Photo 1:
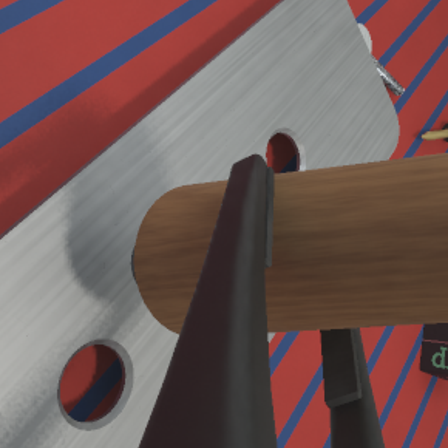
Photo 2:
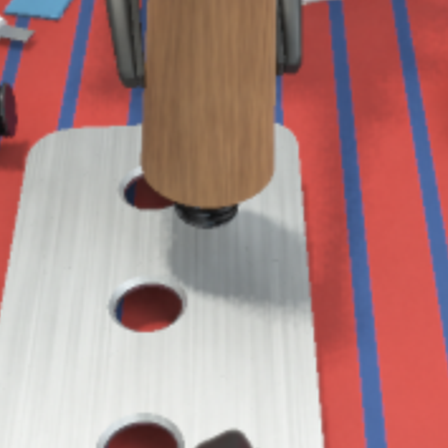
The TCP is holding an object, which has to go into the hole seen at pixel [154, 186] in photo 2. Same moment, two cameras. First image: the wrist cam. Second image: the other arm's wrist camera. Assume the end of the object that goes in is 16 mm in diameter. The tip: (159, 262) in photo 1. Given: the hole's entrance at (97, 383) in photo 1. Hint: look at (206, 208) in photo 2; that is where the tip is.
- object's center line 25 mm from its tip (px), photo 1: (233, 255)
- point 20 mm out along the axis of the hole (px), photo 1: (152, 399)
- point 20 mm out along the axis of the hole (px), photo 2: (145, 124)
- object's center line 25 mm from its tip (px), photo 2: (208, 124)
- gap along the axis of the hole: 12 mm
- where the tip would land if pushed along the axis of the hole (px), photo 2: (209, 243)
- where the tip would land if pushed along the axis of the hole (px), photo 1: (129, 261)

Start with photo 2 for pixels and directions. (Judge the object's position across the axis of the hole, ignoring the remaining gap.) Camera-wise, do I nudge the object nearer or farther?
farther

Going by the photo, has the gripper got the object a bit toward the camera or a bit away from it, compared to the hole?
A bit toward the camera, 24 mm.

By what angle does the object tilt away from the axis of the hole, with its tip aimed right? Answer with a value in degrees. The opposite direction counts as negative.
-5

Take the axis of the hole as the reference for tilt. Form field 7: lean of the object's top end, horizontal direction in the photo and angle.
Right, 5°

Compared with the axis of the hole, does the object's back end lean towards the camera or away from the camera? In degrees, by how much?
1° towards

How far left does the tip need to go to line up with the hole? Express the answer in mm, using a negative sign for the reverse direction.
+13

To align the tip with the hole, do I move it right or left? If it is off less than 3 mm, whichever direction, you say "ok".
left

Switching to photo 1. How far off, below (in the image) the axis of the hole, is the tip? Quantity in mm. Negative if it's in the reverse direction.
-28

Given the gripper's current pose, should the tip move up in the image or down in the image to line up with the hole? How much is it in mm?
28 mm down
